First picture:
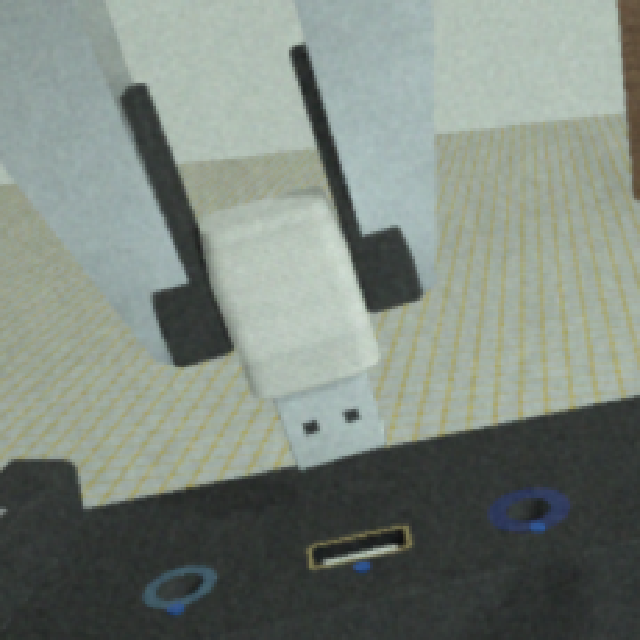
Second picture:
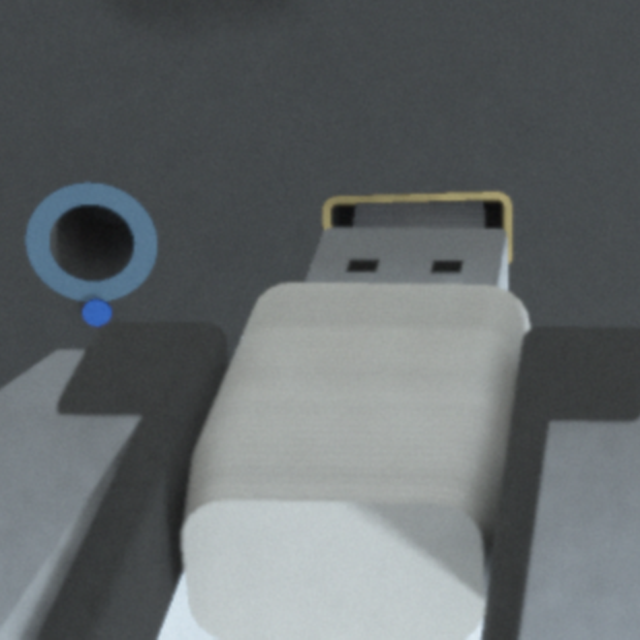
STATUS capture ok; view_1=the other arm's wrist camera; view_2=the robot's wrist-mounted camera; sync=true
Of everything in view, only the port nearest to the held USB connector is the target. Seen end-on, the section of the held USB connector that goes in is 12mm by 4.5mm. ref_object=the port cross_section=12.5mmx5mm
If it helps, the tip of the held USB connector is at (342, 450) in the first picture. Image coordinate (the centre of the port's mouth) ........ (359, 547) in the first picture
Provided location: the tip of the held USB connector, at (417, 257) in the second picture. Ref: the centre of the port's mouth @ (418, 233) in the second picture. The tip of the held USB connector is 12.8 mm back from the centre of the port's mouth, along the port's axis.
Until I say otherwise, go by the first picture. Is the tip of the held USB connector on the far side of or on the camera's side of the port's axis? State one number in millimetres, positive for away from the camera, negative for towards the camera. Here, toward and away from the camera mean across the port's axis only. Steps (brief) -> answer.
The first picture: tip at (342, 450), port at (359, 547)
The second picture: tip at (417, 257), port at (418, 233)
Let g be the gap along the axis, d the offset away from the first picture's camera, and s the offset to the right in the first picture
s ≈ 0.3 mm
In the first picture it looks 12.8 mm out along the axis: 0.86 g + 0.51 d = 12.8
In the second picture it looks 1.6 mm out along the axis: 0.38 g - 0.92 d - 0.1 s = 1.6
Solving: g = 12.8 mm, d = 3.5 mm
So: +3.5
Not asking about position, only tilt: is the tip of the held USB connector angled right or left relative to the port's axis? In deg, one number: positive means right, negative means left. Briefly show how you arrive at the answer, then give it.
Tip at (342, 450)
30 mm back along its center line: (273, 242)
If it were straight, that would be at (299, 232)
The difference has a component of 26.8 px left
At about 8.46 px/mm, that's 26.8 / 8.46 = 3.2 mm
Its back end leans asin(3.2 / 30) = 6° that way, so its tip points right
So: +6
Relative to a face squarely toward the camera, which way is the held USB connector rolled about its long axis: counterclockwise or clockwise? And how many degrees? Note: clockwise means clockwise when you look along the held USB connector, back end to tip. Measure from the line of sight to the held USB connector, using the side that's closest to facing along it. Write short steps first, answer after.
Across its tip, its midline runs from (298, 463) to (386, 436)
Square to the camera, that would run from (298, 465) to (386, 434)
So it's rolled about 5° clockwise
So: 5° clockwise
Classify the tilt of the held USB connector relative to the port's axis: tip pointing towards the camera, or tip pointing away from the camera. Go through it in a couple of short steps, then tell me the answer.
If it were straight, the held USB connector would be seen about 64° from end-on
It's seen about 61° from end-on
Its back end leans 64 - 61 = 3° towards the camera, so its tip points away from the camera
So: Away
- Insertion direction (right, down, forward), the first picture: [0.11, 0.93, 0.34]
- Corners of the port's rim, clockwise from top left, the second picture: (329, 203), (504, 198), (505, 262), (332, 267)
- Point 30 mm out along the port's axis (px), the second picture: (410, 431)
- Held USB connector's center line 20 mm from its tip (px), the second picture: (374, 419)
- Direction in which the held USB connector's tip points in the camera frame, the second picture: [0.02, -0.35, 0.94]
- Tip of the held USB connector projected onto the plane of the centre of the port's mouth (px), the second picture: (420, 187)
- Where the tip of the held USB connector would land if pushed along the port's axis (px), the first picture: (359, 533)
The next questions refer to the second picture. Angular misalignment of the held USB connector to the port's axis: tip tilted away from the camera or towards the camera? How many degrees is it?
4° towards
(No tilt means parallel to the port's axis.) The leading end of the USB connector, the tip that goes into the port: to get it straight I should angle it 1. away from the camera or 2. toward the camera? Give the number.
1
